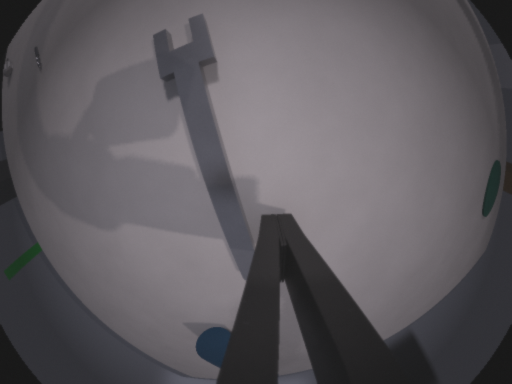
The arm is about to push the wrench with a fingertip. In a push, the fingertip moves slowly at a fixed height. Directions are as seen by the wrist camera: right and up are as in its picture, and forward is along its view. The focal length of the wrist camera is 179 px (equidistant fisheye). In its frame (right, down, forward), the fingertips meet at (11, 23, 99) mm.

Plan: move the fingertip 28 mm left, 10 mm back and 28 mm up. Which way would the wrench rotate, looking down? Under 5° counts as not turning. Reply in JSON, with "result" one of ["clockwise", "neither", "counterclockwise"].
{"result": "clockwise"}

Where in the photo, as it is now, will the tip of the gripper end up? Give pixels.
(223, 182)
